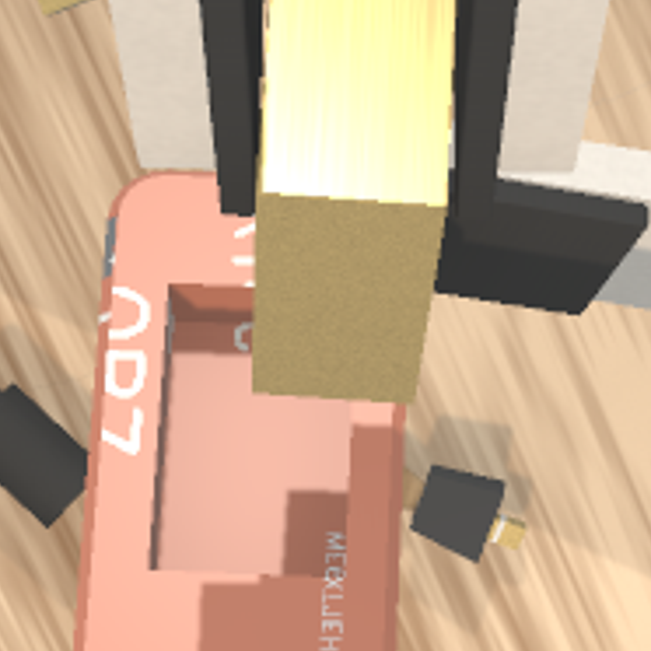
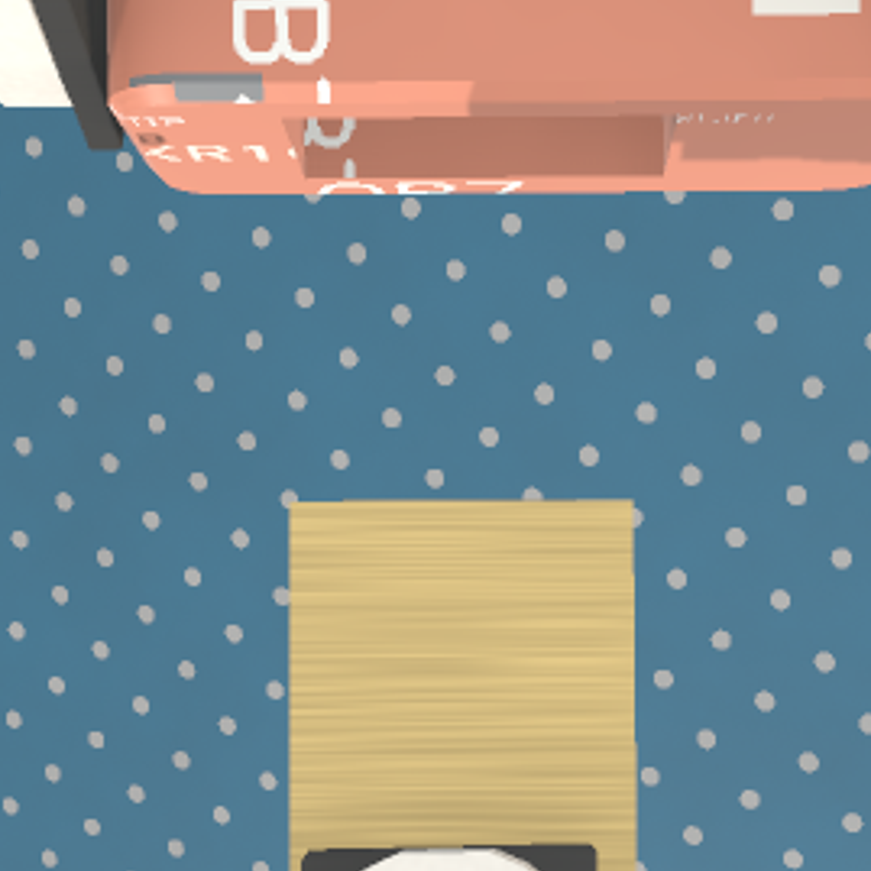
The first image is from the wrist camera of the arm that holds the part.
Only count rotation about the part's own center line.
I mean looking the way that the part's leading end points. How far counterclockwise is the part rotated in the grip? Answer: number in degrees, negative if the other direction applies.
-2
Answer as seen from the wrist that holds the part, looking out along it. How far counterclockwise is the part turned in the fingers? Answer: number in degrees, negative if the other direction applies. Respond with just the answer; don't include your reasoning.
-2
